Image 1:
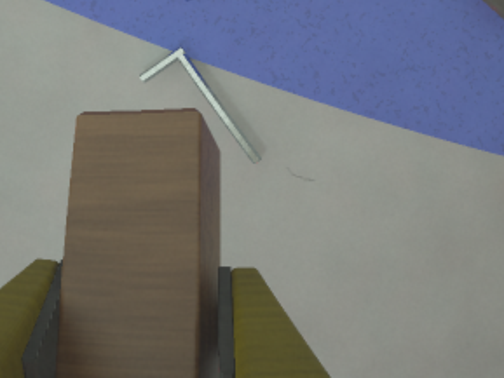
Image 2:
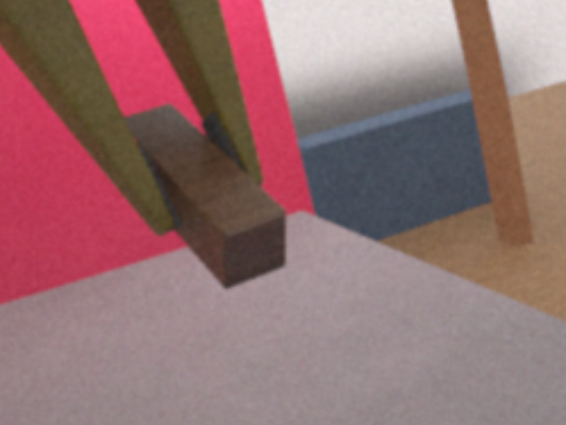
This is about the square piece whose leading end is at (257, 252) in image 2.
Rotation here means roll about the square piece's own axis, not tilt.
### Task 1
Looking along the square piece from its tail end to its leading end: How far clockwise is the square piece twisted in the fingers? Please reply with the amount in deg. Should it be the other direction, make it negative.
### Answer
-9.5
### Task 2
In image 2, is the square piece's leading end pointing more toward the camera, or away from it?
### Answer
toward
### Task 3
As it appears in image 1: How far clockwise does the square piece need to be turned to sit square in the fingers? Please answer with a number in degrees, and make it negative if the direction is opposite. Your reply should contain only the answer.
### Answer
9.5
